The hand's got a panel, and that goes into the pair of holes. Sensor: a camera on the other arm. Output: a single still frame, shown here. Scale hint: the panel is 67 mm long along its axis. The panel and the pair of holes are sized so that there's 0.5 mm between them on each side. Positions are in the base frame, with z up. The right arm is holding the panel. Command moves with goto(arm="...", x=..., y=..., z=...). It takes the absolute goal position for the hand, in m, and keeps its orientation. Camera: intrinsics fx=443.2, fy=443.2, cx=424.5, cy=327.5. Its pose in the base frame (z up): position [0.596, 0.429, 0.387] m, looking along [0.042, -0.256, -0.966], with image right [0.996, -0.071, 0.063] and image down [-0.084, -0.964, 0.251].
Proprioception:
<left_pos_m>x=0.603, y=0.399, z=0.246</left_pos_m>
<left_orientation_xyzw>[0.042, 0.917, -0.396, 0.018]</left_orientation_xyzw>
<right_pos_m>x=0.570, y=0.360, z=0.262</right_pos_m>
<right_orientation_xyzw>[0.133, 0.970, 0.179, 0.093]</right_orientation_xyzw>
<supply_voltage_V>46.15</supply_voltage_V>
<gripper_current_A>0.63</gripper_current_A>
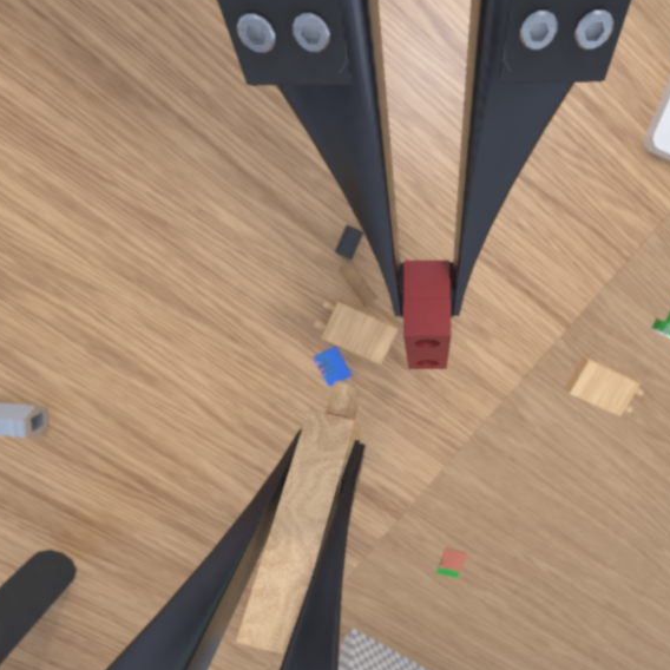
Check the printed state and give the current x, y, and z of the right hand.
x=0.570, y=0.360, z=0.262
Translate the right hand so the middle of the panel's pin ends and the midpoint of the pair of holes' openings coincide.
goto(arm="right", x=0.596, y=0.371, z=0.266)
